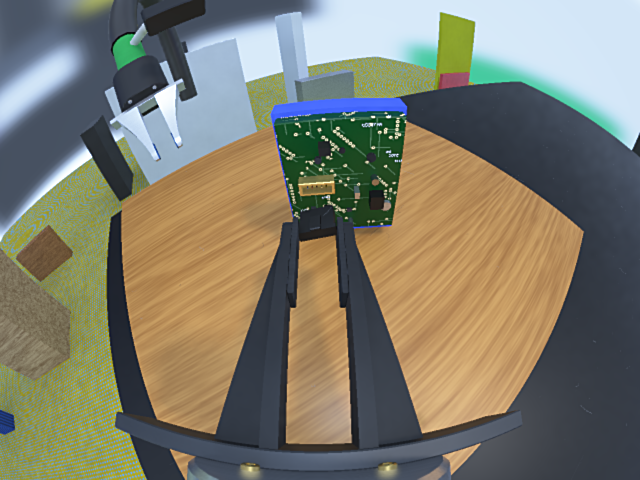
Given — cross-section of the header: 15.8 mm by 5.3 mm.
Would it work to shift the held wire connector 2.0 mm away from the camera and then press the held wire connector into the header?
No. Turn the held wire connector 11° clockwise, as seen from its back end. Then make that move, and push it straight in.

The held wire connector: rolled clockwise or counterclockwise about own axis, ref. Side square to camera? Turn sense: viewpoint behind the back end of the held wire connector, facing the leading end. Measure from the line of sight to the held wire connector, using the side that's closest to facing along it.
counterclockwise

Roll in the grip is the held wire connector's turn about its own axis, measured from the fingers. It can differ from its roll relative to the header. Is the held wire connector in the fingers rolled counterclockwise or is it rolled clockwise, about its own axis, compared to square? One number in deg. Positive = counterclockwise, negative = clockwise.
16
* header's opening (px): (316, 189)
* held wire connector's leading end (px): (317, 211)
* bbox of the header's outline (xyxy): [301, 184, 332, 194]
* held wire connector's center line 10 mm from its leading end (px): (317, 227)
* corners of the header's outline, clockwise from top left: (301, 186), (331, 184), (332, 192), (302, 194)
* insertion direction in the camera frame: [-0.01, -0.76, 0.65]
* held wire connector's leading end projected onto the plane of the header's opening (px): (317, 186)
